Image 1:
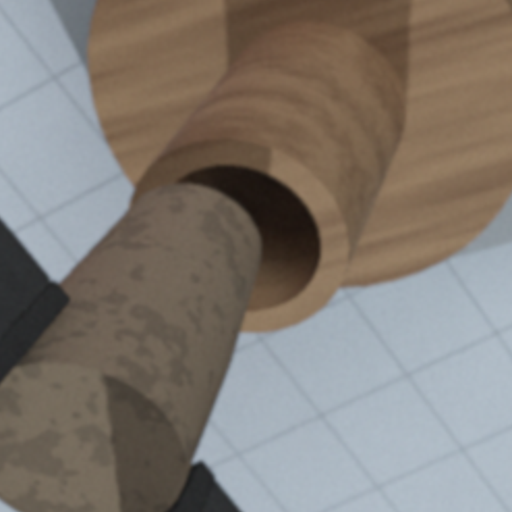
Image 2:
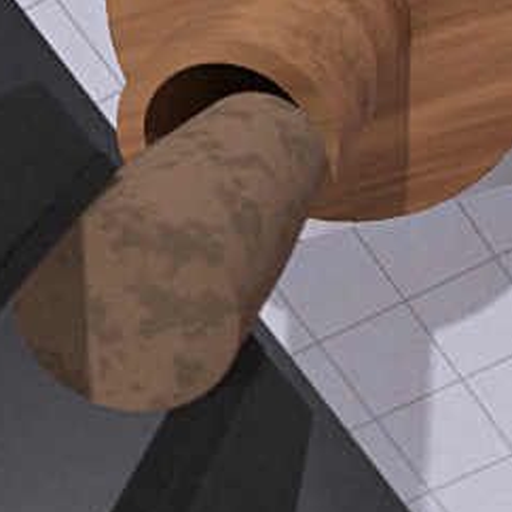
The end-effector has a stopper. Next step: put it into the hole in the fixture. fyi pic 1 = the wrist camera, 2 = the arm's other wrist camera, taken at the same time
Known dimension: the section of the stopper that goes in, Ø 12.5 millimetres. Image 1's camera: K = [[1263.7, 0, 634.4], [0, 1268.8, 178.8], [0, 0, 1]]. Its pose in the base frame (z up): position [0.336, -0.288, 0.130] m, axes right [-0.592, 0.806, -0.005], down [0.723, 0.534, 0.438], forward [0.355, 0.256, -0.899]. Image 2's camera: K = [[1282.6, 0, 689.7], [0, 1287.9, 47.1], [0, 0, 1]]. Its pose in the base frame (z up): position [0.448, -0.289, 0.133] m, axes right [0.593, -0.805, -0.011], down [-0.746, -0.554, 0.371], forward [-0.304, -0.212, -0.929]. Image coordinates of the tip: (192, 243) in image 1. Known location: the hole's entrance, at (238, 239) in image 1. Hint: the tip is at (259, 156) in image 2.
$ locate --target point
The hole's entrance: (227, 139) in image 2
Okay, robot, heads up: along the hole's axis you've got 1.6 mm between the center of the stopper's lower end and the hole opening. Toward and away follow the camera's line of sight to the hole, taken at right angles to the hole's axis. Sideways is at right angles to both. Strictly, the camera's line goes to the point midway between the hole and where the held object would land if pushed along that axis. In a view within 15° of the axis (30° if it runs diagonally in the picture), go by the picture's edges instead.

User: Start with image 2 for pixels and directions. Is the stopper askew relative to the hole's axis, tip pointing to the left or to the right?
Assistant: right
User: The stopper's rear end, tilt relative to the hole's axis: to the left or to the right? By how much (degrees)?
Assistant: left, 2 degrees
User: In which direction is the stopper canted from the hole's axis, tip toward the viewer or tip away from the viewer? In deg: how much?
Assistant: away, 2 degrees
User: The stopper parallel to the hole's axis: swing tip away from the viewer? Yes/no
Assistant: no
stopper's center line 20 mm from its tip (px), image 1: (94, 415)
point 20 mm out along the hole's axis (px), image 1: (147, 392)
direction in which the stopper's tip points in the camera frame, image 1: [0.00, -0.49, 0.87]
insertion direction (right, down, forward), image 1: [0.00, -0.44, 0.90]
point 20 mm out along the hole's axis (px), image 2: (117, 280)
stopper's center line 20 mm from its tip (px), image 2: (150, 286)
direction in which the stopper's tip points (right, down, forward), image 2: [0.02, -0.31, 0.95]
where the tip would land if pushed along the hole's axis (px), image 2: (266, 146)
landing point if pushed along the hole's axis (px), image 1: (199, 232)
